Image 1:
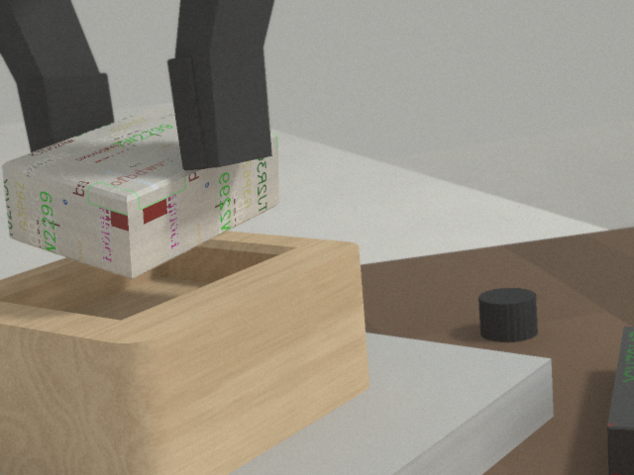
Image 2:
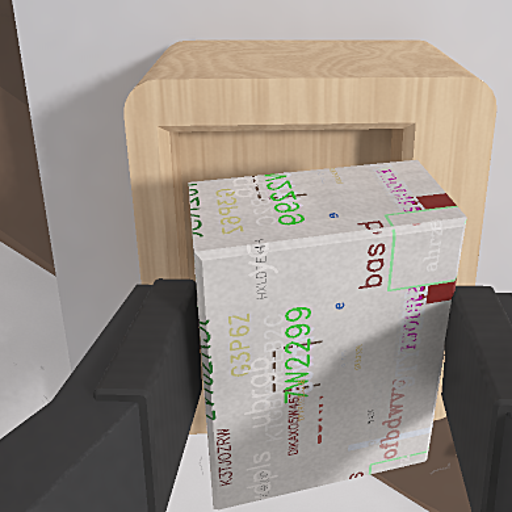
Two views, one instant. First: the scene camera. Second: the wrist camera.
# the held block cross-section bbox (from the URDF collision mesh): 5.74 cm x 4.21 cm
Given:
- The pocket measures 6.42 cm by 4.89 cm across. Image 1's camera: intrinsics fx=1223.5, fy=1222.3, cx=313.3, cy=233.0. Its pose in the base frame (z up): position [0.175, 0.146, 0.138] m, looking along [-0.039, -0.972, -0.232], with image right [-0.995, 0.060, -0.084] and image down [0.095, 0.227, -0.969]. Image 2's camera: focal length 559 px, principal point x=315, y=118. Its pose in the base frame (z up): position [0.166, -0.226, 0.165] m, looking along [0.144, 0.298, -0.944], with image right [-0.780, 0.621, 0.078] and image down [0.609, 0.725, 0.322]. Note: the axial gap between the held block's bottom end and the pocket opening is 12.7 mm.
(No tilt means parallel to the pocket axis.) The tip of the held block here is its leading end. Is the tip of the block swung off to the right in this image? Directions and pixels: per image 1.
No.

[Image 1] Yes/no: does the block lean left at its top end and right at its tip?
no

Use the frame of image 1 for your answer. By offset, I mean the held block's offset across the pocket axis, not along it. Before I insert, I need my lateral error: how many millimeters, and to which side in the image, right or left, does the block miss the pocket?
3.7 mm, right

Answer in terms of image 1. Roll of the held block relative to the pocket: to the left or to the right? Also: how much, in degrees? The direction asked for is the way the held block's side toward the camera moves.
0°

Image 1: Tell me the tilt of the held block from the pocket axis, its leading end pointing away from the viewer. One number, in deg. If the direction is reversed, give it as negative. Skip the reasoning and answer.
+11

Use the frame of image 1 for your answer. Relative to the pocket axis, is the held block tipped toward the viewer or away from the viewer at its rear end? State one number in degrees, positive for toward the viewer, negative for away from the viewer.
+11
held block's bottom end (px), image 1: x=148, y=223
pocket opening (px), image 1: x=140, y=271
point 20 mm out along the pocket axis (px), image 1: x=131, y=197
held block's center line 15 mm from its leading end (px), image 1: x=145, y=169
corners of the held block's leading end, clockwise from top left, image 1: x=15, y=240, x=162, y=176, x=273, y=207, x=132, y=279
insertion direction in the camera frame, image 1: [0.08, 0.97, 0.23]
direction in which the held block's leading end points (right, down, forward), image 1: [0.00, 0.92, 0.40]
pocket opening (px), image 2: x=289, y=267
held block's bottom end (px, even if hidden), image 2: x=304, y=292
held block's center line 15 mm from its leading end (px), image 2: x=323, y=349
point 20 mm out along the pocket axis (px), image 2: x=292, y=328
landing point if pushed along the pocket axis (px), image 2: x=300, y=257
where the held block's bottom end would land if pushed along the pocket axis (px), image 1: x=154, y=269

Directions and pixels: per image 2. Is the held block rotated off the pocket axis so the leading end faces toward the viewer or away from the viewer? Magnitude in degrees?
6° toward
